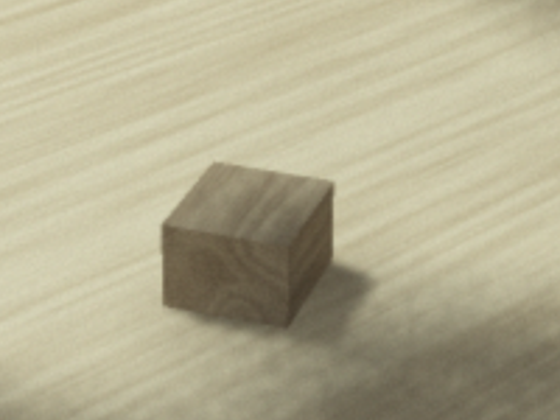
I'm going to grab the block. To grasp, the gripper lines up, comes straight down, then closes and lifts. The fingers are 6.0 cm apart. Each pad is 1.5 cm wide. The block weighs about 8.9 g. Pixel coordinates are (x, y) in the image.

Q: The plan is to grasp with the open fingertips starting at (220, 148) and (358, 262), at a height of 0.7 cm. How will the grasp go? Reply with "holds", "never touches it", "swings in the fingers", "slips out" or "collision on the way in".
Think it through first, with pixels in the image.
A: Way in: clear.
The fingers overlap it by 1.2 cm from their tips.
They meet a corner or a slope.
That's too steep for friction to hold.
Answer: slips out
